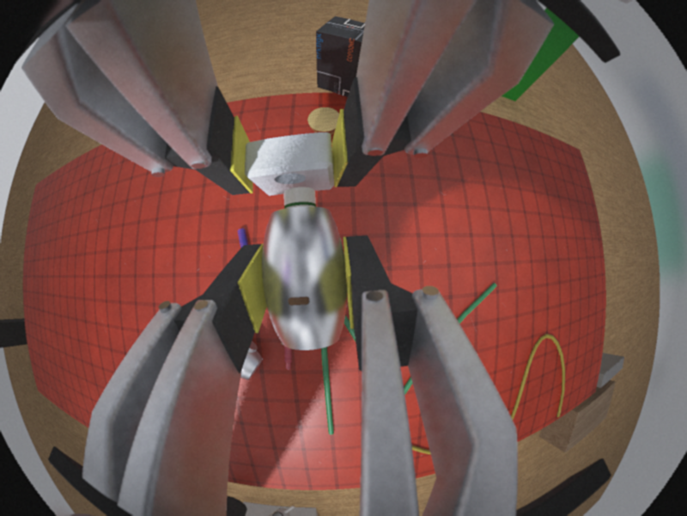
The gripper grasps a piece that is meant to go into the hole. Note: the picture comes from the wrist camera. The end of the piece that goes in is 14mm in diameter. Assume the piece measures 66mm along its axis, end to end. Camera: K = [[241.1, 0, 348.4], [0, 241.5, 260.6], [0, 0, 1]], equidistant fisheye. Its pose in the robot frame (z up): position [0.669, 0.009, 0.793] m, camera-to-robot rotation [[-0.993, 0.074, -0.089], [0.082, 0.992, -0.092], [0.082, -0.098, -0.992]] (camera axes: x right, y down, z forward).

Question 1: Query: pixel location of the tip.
[299, 191]

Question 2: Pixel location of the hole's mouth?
[290, 179]

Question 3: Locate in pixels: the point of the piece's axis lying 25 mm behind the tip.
[302, 247]

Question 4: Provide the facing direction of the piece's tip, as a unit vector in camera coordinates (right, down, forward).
[-0.07, -1.00, -0.02]

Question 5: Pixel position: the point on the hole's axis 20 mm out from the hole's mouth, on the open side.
[291, 223]

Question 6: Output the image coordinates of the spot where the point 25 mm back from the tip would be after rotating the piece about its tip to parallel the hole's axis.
[302, 247]

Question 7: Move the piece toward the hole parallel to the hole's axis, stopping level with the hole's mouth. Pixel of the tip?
[299, 180]

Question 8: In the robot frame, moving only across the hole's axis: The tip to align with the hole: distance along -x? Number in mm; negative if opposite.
-3.6

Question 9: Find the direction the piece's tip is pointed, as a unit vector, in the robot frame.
[0.00, -0.99, 0.11]

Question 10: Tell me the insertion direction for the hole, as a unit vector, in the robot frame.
[0.00, -0.99, 0.11]

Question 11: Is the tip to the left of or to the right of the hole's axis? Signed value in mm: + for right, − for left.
3.9

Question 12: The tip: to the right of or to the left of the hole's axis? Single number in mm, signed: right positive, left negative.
3.9

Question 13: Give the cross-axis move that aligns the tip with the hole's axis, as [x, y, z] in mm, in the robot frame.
[3.6, 0.3, 2.7]

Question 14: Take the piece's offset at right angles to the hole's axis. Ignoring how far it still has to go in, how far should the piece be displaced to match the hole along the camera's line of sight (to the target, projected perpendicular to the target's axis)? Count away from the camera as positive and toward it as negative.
-2.3 mm

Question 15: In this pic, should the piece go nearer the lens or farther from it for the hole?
Nearer
